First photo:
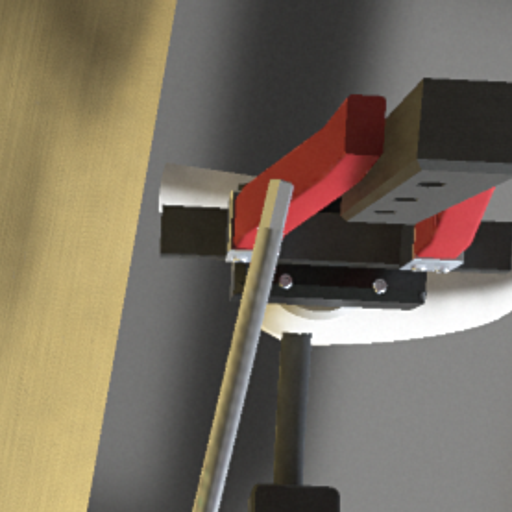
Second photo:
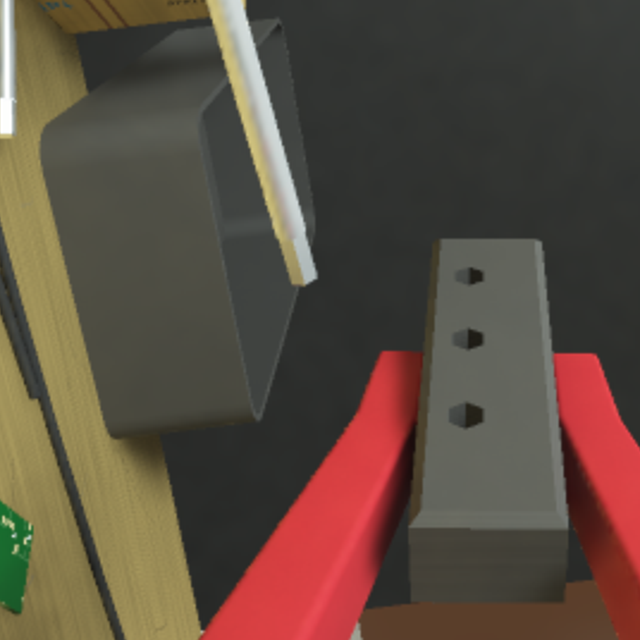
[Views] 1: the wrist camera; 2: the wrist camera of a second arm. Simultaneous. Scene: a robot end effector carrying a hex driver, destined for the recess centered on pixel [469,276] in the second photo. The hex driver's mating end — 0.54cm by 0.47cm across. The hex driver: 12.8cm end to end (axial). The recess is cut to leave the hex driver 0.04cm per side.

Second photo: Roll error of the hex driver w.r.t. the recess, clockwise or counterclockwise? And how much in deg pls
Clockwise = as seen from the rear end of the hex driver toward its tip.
Can't tell exactly from this view: probably between 4.0° clockwise and 31.0° counterclockwise. I'd look again from closer, or from another side.

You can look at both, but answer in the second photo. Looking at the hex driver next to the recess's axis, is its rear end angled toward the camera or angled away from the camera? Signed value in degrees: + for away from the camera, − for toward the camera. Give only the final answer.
1.4

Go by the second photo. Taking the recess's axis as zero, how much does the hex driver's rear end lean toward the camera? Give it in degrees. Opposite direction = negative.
-1.4

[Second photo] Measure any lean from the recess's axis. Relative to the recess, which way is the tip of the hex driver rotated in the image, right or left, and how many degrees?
Right, 10.0 degrees

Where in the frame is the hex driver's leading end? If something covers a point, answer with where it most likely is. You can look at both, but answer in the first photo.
(282, 182)

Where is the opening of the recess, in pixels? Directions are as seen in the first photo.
(431, 184)

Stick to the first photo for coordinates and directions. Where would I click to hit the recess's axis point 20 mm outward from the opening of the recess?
(422, 283)

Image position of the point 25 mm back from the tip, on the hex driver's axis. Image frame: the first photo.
(254, 300)

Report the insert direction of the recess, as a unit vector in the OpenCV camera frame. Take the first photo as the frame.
[0.05, -0.99, -0.16]

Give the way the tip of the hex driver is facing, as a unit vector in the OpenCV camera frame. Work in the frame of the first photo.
[0.22, -0.96, -0.15]

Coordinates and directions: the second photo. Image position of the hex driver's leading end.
(304, 279)

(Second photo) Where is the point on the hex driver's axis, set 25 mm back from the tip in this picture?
(269, 159)

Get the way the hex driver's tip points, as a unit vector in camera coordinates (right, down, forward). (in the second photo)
[0.17, 0.88, 0.44]

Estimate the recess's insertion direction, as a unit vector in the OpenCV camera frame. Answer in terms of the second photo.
[-0.01, 0.89, 0.45]

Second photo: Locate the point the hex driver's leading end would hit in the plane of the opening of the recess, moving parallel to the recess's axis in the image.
(304, 281)

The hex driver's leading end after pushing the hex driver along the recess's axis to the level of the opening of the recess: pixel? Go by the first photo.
(282, 179)

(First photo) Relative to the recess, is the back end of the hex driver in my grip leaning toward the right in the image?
No

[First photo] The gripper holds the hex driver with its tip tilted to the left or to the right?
The tip is tilted to the right.
